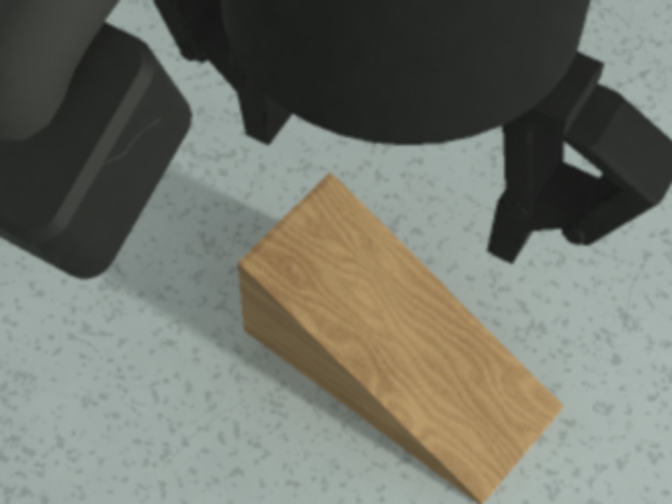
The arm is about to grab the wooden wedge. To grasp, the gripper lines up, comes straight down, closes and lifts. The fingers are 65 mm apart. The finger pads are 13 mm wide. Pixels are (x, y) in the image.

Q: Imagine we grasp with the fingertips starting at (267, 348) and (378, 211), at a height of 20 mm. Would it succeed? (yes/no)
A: yes
